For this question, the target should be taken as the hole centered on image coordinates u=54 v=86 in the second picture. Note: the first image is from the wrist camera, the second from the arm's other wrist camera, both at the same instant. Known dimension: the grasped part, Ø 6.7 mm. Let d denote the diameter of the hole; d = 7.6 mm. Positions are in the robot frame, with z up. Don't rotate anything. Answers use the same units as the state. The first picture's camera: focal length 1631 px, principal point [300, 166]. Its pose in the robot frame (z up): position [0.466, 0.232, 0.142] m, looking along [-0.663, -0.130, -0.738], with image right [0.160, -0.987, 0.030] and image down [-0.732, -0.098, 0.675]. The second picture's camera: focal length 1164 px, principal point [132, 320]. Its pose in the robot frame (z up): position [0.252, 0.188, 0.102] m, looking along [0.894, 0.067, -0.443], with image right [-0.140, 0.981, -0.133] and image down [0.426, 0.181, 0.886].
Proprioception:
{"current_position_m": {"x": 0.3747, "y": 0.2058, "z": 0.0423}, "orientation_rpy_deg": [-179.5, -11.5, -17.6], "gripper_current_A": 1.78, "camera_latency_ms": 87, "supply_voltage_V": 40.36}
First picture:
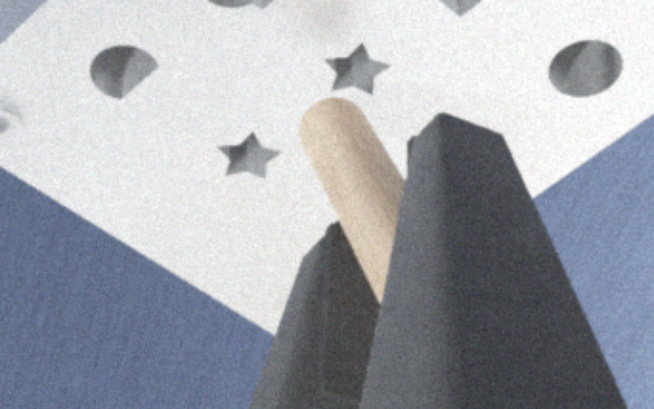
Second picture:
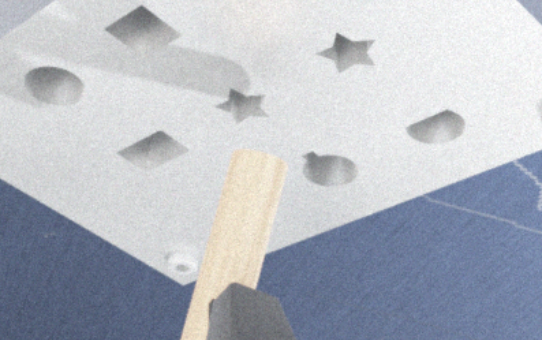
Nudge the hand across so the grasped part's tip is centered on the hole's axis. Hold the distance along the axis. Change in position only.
{"x": 0.0046, "y": -0.0254, "z": 0.0000}

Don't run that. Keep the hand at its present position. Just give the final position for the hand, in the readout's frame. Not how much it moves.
{"x": 0.3747, "y": 0.2058, "z": 0.0423}
